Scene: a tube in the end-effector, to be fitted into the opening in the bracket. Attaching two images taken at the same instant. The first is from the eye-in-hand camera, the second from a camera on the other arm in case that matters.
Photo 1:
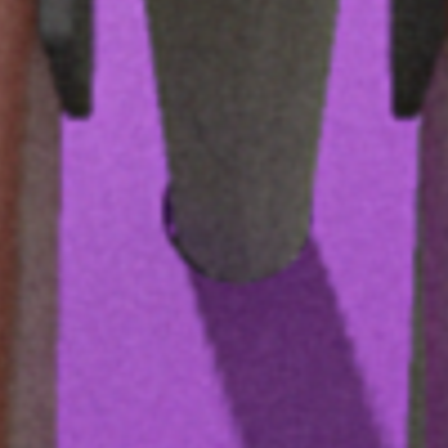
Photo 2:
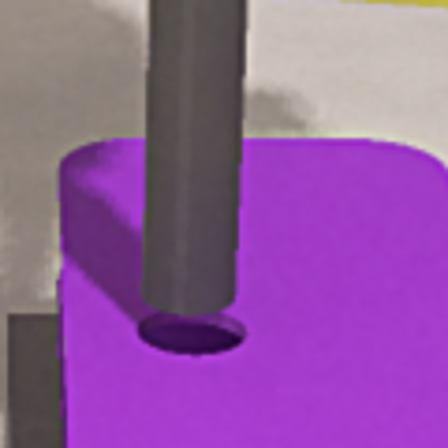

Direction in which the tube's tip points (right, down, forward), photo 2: [0.00, 0.92, 0.40]
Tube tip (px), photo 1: (241, 215)
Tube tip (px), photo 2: (188, 295)
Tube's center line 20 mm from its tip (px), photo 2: (193, 132)
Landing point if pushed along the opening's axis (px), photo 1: (241, 226)
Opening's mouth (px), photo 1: (237, 209)
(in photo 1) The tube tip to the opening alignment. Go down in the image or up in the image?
Up
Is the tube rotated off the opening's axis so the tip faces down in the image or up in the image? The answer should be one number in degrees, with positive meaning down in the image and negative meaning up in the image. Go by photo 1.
0
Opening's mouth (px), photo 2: (191, 331)
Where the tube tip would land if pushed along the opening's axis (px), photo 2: (187, 326)
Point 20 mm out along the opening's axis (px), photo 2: (197, 170)
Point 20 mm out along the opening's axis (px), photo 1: (236, 146)
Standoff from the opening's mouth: 3.9 mm
